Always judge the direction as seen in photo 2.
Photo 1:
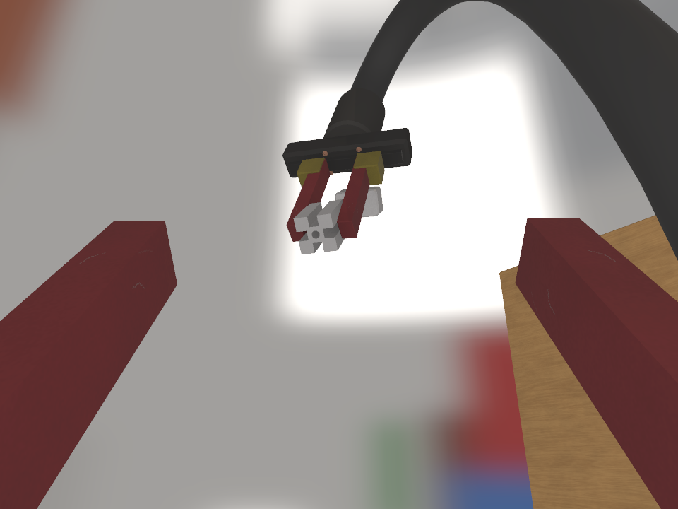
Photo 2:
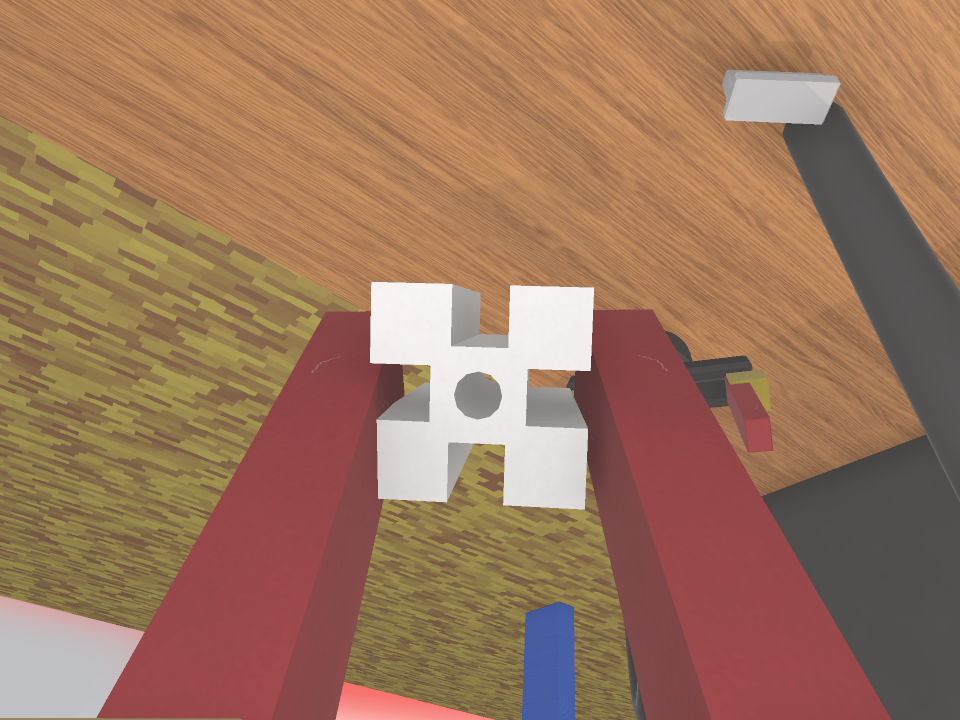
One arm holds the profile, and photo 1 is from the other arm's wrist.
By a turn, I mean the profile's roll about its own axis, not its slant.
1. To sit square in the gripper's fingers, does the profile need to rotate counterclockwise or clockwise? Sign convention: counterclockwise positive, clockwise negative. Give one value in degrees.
2
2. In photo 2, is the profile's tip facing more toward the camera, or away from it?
away
